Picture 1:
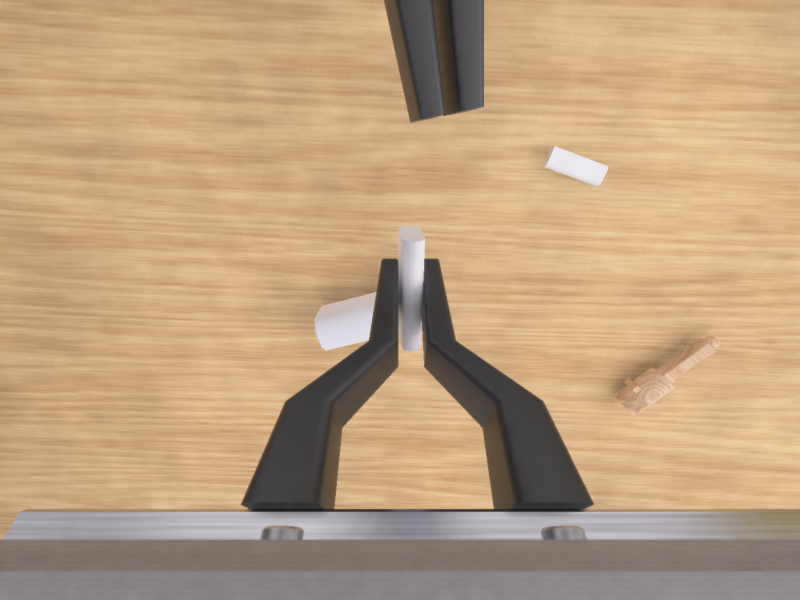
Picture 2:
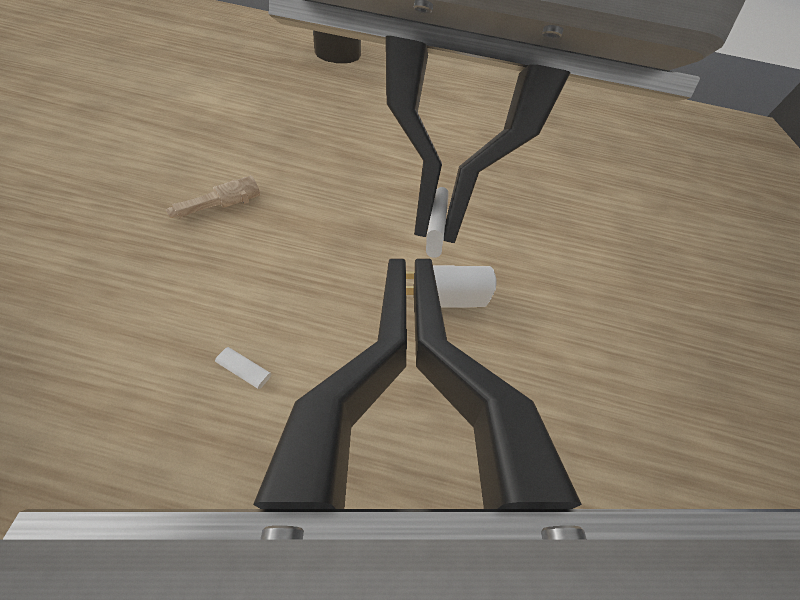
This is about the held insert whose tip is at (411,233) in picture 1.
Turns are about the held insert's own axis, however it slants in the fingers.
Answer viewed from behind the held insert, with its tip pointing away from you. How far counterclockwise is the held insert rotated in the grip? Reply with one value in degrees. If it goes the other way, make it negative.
-9
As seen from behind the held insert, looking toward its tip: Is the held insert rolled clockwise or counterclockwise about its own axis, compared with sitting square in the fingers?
clockwise
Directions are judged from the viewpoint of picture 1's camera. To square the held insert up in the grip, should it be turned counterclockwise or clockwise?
clockwise
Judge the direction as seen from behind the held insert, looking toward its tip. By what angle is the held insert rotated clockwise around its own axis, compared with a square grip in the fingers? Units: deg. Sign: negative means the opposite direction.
9
